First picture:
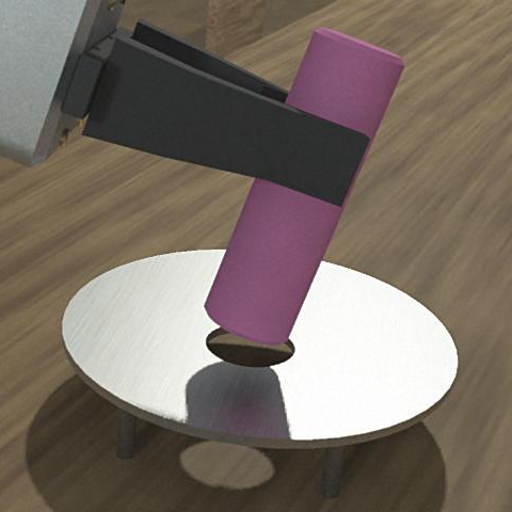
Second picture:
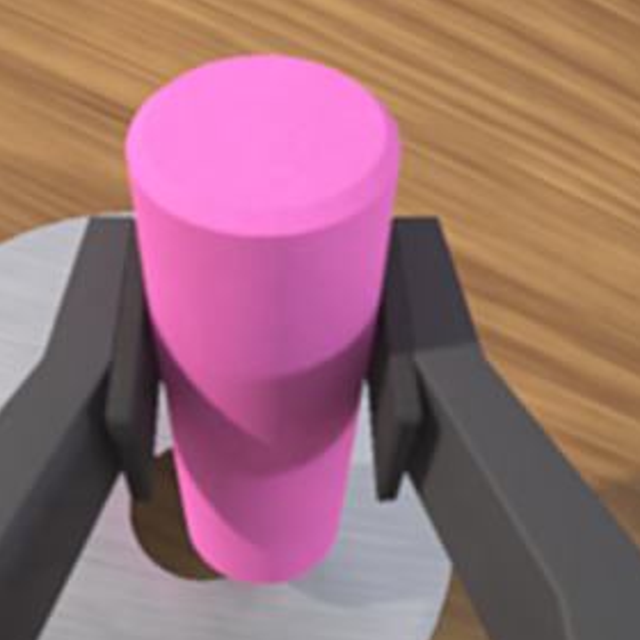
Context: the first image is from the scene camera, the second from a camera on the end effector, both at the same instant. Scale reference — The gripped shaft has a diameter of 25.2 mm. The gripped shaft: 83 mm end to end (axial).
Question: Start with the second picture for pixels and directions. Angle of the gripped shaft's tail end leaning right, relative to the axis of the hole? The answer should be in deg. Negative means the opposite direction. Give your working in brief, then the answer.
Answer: Leading end at [263, 518]
50 mm back along its center line: [263, 342]
If it were straight, that would be at [339, 456]
The difference has a component of 69.3 px left
At about 8.51 px/mm, that's 69.3 / 8.51 = 8.1 mm
Its tail end leans asin(8.1 / 50) = 9° that way, so its leading end points right
Answer: -9
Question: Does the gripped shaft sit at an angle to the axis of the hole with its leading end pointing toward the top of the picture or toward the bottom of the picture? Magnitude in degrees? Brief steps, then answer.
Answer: Leading end at [263, 518]
50 mm back along its center line: [263, 342]
If it were straight, that would be at [339, 456]
The difference has a component of 117.3 px toward the top of the picture
At about 8.28 px/mm, that's 117.3 / 8.28 = 14.2 mm
Its tail end leans asin(14.2 / 50) = 16° that way, so its leading end points toward the bottom of the picture
Answer: down, 16°
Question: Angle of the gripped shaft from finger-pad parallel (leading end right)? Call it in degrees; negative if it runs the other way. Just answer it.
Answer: 0
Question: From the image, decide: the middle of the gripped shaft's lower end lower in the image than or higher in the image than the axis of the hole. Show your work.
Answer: Leading end at [263, 518], hole at [201, 510]
Gap along the axis ≈ 10.7 mm
Pushed straight in, it lands at [253, 526]
Its miss has a component of 13.9 px toward the bottom of the picture
Scale that way ≈ 5.41 px/mm
Offset = 13.9 / 5.41 = 2.6 mm
Answer: lower
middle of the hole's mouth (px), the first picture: [250, 344]
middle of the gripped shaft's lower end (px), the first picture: [244, 326]
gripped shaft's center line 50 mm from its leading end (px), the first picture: [313, 159]
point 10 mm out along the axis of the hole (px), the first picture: [253, 313]
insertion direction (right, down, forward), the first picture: [-0.05, 0.91, 0.42]
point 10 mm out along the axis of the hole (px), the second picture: [207, 501]
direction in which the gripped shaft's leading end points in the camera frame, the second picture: [0.00, 0.73, 0.69]
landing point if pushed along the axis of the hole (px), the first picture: [240, 359]
